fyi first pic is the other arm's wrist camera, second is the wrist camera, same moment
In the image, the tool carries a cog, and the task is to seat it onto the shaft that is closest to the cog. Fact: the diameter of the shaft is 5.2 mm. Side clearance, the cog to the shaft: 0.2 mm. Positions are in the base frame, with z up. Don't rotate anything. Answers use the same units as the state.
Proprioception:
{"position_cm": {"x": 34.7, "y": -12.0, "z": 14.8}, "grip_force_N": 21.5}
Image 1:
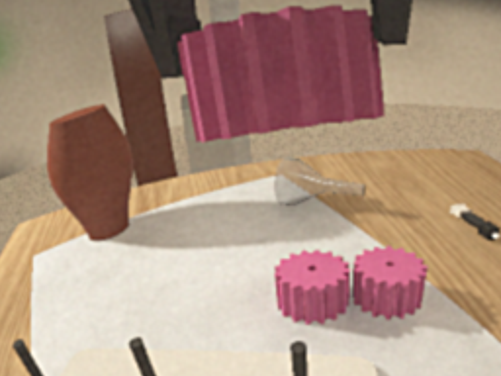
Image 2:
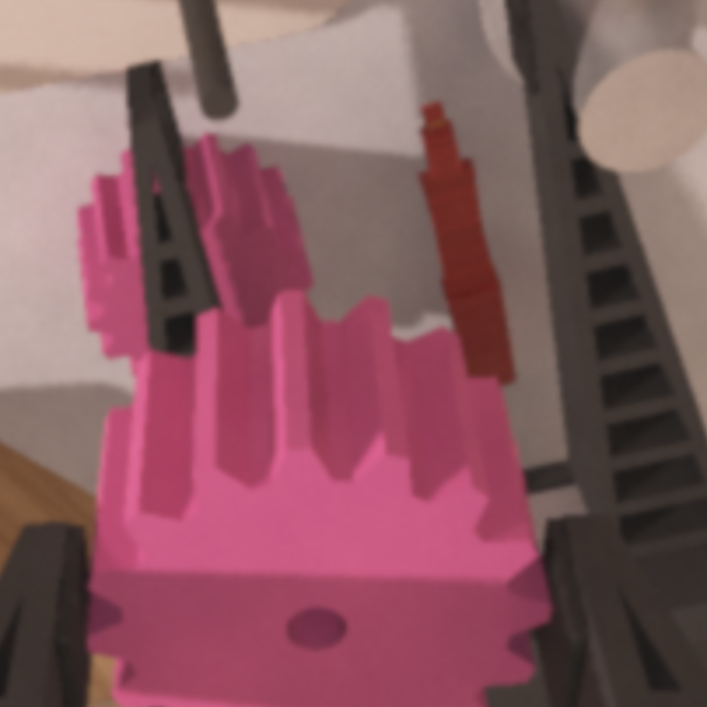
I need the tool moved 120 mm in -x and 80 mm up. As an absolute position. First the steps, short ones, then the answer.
Now at {"x": 34.7, "y": -12.0, "z": 14.8}
Move by {"x": -12.0, "y": 0.0, "z": 8.0}
x: 34.7 - 12.0 = 22.7
y: -12.0 + 0.0 = -12.0
z: 14.8 + 8.0 = 22.8
Answer: {"x": 22.7, "y": -12.0, "z": 22.8}
